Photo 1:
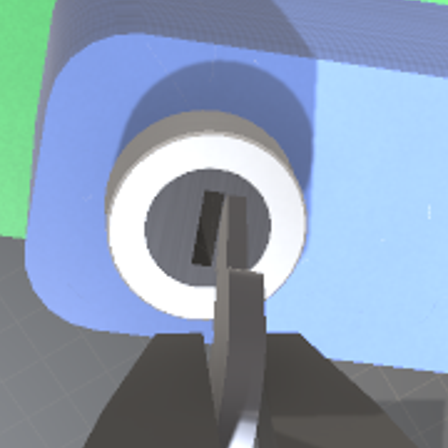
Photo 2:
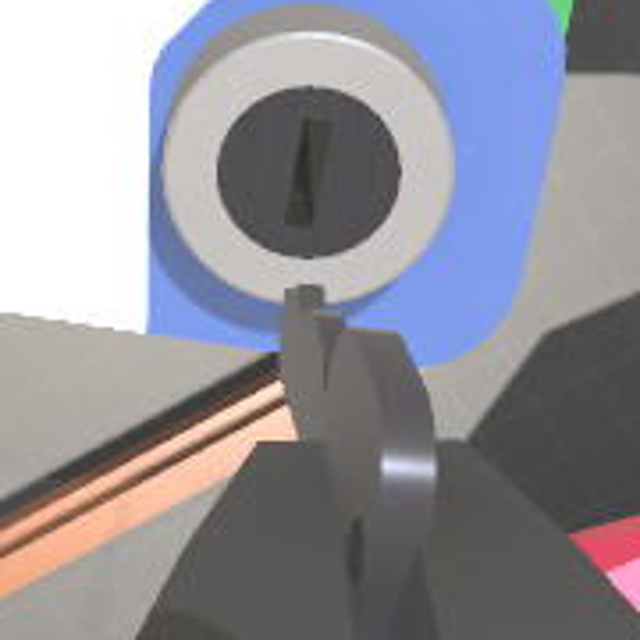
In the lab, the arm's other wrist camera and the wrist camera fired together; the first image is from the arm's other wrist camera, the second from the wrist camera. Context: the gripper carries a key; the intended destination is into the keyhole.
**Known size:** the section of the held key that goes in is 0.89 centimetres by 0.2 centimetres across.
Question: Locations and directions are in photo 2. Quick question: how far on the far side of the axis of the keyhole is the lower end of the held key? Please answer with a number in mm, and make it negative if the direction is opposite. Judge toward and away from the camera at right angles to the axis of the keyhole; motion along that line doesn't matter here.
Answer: 5.8

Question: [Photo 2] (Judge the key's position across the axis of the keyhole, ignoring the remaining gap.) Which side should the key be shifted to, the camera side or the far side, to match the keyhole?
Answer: The camera side, 5.8 mm.

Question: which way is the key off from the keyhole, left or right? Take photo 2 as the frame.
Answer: left

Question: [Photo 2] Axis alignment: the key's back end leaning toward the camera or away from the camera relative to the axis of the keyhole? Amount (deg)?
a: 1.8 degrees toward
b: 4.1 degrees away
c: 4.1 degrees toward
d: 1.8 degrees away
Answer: c

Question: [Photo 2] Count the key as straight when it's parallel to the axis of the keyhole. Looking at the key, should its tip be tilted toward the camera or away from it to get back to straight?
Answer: toward

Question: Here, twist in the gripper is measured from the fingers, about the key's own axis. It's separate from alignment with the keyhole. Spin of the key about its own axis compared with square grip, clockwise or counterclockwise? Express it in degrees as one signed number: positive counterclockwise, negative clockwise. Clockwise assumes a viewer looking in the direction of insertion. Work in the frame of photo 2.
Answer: -7.7
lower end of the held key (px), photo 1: (230, 220)
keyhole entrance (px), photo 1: (207, 228)
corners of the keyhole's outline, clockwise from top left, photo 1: (204, 190), (225, 192), (211, 266), (190, 264)
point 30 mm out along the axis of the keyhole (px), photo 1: (238, 353)
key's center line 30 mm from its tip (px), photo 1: (229, 381)
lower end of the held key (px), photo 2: (295, 305)
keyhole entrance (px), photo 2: (308, 173)
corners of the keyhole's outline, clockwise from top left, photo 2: (304, 117), (333, 122), (313, 228), (284, 224)
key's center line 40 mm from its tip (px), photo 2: (388, 572)
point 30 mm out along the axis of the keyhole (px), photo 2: (318, 346)
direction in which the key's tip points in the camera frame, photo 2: [-0.12, -0.18, 0.98]
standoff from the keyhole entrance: 11.8 mm
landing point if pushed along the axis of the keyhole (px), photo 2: (293, 241)
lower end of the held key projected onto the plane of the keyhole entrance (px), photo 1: (218, 180)

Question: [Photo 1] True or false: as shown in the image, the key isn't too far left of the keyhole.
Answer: True

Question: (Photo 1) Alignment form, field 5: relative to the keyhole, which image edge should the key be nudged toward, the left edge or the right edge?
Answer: Left edge
